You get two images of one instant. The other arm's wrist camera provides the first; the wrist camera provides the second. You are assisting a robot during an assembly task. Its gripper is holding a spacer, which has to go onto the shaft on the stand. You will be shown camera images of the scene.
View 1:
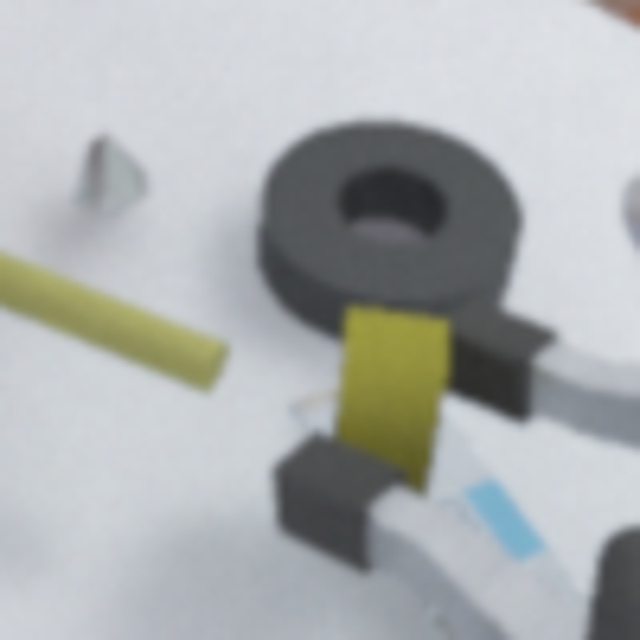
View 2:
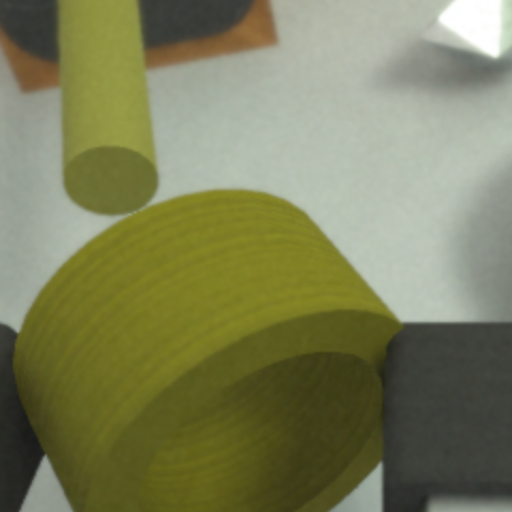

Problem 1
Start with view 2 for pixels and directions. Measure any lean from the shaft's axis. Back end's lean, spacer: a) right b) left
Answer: a

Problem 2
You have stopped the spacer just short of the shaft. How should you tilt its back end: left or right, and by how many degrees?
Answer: Left, 19°

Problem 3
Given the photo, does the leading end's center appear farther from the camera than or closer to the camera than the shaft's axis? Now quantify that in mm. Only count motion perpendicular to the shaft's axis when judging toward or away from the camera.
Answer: farther, 1 mm

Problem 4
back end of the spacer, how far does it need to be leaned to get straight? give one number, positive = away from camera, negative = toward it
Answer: +4°

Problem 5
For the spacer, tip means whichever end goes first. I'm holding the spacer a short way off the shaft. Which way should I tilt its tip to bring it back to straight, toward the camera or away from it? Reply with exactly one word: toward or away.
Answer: toward

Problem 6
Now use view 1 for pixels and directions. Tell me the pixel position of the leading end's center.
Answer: (336, 400)

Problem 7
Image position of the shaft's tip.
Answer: (216, 368)

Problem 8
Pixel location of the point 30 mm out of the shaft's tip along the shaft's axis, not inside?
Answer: (397, 444)

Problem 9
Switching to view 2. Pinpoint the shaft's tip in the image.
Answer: (111, 182)

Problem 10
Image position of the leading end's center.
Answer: (184, 326)

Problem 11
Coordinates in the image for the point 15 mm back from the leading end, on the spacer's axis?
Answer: (268, 452)

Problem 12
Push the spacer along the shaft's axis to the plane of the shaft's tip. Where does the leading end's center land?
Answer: (166, 186)

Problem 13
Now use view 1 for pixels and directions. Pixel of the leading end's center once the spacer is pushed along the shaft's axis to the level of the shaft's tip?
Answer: (230, 356)
